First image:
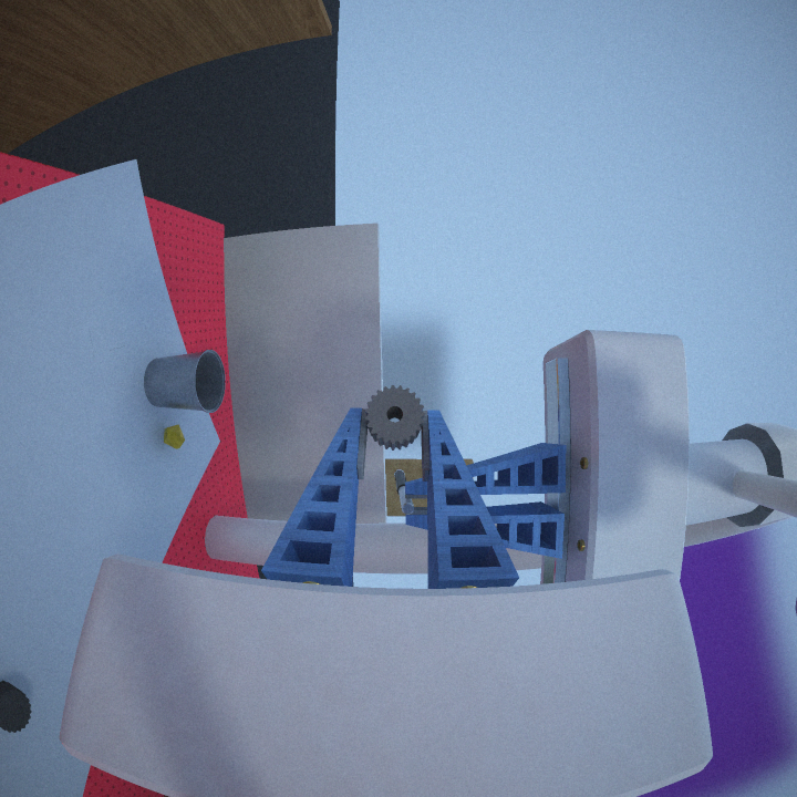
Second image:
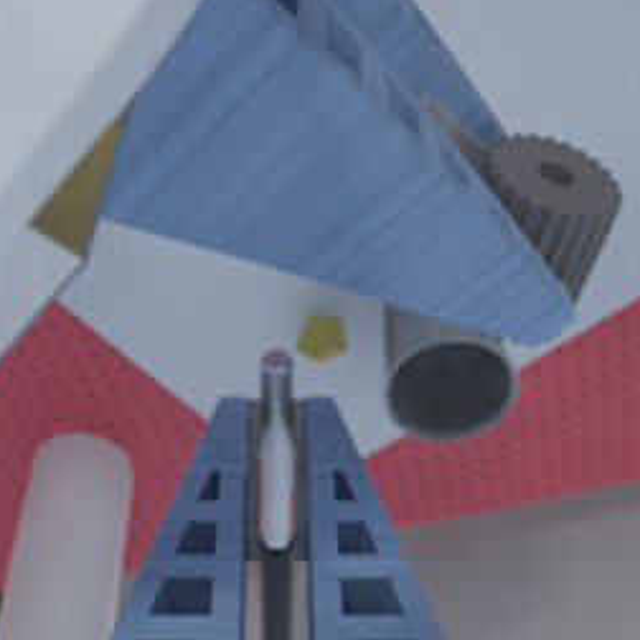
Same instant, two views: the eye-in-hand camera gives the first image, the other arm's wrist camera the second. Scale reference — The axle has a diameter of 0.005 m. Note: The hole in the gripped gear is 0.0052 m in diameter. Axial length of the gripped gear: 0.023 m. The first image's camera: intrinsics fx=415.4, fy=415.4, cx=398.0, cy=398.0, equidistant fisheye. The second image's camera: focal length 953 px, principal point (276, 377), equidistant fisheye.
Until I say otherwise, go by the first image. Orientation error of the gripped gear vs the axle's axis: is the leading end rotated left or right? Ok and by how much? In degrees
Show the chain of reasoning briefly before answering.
Leading end at (394, 424)
20 mm back along its center line: (394, 415)
If it were straight, that would be at (395, 424)
The difference has a component of 0.7 px left
At about 3.04 px/mm, that's 0.7 / 3.04 = 0.2 mm
Its back end leans asin(0.2 / 20) = 1° that way, so its leading end points right
So: right, 1°
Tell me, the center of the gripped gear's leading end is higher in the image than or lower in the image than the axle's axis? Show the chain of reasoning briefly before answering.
Leading end at (394, 424), axle at (408, 508)
Gap along the axis ≈ 7.6 mm
Pushed straight on, it lands at (394, 425)
Its miss has a component of 84.2 px up in the image
Scale that way ≈ 2.51 px/mm
Offset = 84.2 / 2.51 = 33.5 mm
So: higher
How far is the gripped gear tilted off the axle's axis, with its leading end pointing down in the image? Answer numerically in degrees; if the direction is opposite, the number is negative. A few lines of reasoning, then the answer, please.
Leading end at (394, 424)
20 mm back along its center line: (394, 415)
If it were straight, that would be at (395, 424)
The difference has a component of 9.0 px up in the image
At about 3.04 px/mm, that's 9.0 / 3.04 = 3.0 mm
Its back end leans asin(3.0 / 20) = 9° that way, so its leading end points down in the image
So: 9
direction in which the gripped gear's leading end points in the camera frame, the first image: [-0.01, 0.22, 0.98]
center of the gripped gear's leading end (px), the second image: (505, 297)
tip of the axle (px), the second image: (276, 359)
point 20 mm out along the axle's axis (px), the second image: (276, 253)
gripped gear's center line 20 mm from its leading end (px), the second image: (550, 188)
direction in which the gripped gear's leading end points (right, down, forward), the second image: [-0.15, 0.67, 0.72]
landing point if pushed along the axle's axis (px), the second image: (497, 334)
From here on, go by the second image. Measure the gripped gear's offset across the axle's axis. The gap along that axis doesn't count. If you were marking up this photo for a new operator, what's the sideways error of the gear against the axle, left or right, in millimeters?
Right, 32.2 mm
